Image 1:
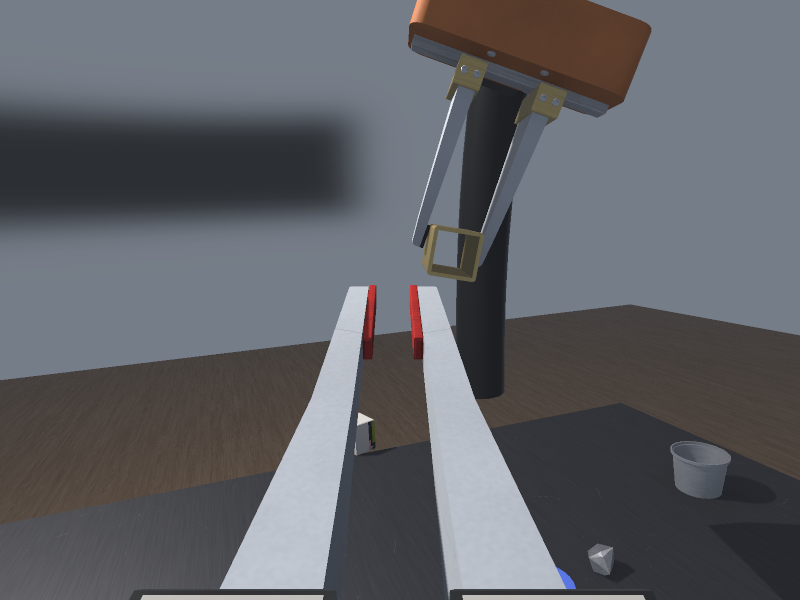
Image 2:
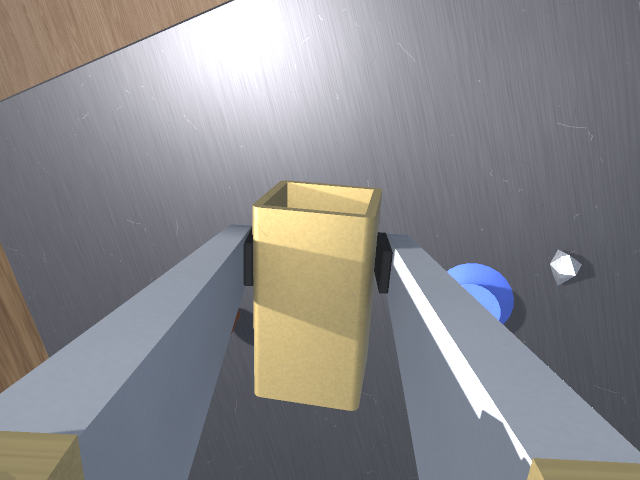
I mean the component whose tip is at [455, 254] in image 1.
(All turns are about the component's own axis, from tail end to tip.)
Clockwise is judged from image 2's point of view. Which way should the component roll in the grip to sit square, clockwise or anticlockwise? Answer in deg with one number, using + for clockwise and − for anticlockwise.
-10
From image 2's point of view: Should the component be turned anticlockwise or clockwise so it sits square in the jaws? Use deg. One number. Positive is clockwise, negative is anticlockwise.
-10
